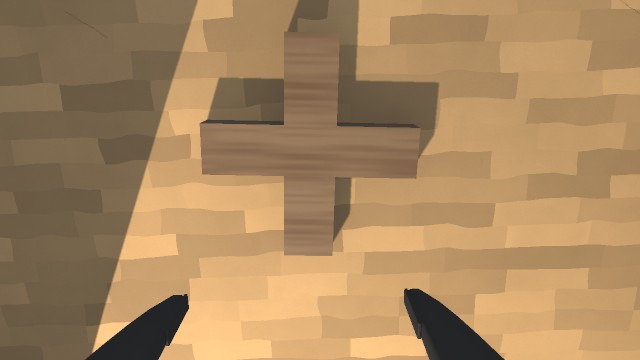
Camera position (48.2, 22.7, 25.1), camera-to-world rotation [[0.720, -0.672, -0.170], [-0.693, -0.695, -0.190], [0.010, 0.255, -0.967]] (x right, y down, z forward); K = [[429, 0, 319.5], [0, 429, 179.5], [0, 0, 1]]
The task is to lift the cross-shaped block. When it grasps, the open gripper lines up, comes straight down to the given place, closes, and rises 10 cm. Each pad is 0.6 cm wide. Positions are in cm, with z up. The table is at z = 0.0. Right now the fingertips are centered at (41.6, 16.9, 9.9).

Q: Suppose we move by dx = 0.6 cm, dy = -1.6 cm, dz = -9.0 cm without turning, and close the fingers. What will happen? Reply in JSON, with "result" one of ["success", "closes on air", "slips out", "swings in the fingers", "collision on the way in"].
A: {"result": "success"}

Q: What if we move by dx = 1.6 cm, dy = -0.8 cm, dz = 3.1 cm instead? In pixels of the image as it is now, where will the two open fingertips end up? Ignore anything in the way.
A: (212, 335) and (476, 328)
